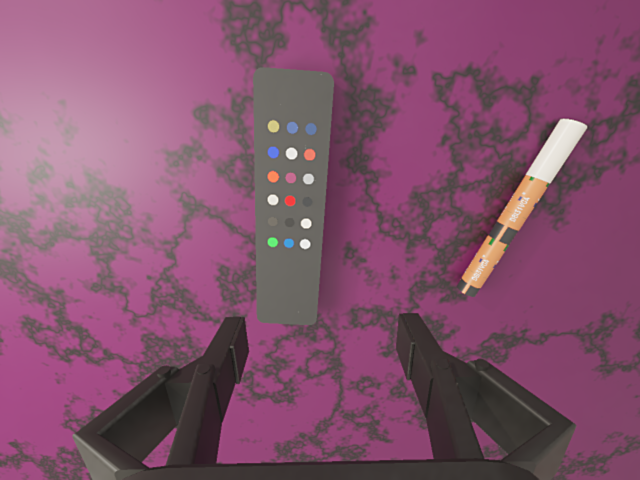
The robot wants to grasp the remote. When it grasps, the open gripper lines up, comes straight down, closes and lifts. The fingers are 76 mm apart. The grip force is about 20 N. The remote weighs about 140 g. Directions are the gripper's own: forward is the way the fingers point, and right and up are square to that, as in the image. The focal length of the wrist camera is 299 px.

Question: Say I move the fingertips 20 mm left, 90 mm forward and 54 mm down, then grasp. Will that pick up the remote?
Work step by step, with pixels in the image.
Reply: Open fingertips: [253, 315] and [342, 314]
Their height above the table: 10 mm
Way in: clear.
The fingers overlap it by 9 mm from their tips.
Width at the pads: 48 mm
Once gripped, the pads press on it head-on.
Weight: about 140 g
Center of mass: [290, 213], 88 mm horizontally from the middle of where it's gripped
The pads can hold that.
Answer: Yes
